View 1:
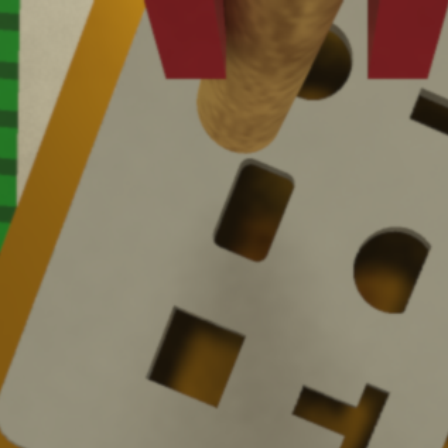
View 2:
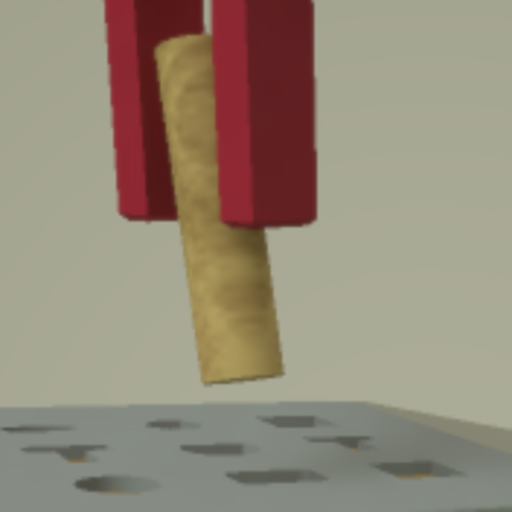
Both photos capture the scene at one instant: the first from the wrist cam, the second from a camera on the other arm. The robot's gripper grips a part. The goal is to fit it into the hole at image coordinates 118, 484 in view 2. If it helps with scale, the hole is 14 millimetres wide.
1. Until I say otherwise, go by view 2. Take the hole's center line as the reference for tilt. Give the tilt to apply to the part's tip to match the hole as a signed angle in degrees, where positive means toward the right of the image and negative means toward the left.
-8.3°
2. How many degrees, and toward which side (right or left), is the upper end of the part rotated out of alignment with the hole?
8.3° to the left
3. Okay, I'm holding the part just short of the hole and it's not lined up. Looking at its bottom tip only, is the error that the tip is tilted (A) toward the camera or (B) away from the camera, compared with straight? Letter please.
A
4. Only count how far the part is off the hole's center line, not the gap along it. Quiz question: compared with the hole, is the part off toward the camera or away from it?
Away from it
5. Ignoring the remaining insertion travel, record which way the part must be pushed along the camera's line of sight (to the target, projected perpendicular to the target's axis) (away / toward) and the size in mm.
Toward, 2.0 mm
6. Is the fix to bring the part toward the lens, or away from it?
Toward the lens, 2.0 mm.
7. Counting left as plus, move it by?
20.2 mm
